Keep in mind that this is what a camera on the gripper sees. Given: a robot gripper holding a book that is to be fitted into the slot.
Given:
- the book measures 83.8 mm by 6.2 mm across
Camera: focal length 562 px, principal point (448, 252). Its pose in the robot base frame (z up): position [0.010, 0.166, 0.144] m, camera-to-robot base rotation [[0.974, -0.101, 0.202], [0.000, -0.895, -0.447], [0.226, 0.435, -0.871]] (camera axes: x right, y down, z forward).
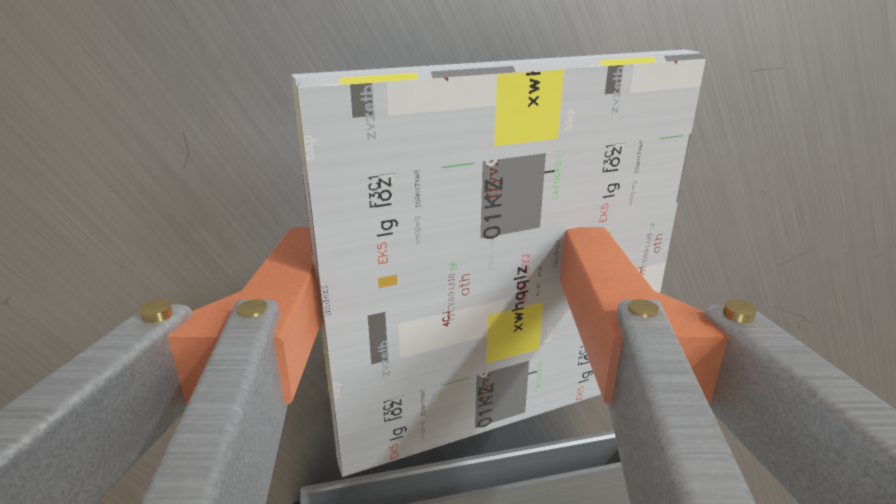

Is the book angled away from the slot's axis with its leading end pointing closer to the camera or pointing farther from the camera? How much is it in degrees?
0°
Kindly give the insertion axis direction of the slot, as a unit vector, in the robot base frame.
[0.00, -1.00, 0.00]
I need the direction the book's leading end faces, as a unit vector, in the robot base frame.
[0.00, -1.00, 0.00]
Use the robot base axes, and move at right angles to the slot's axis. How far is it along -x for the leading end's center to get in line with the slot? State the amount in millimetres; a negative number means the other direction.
6.6
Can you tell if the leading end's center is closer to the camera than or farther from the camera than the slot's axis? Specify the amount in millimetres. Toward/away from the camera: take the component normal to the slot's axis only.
Farther, 7.8 mm
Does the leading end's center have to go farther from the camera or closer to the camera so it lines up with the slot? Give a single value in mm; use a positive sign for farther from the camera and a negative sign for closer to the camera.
-7.8
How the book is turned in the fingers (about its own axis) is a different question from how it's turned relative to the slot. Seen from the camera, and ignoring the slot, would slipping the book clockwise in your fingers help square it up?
Yes
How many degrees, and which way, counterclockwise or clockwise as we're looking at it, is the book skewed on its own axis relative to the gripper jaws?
23 degrees counterclockwise
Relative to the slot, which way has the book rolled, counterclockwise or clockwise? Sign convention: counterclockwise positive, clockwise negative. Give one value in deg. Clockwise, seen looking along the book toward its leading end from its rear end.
10
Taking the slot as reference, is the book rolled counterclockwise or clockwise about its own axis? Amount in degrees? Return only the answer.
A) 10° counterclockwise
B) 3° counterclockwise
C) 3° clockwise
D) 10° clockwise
A
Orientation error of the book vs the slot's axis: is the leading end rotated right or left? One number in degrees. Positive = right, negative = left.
0
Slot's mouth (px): (482, 473)
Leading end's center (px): (502, 419)
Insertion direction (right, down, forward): [0.00, 0.89, 0.45]
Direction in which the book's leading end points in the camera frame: [0.00, 0.89, 0.45]
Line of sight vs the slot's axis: 42°
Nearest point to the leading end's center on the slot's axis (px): (484, 440)
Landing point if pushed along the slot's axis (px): (500, 450)
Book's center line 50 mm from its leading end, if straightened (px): (512, 242)
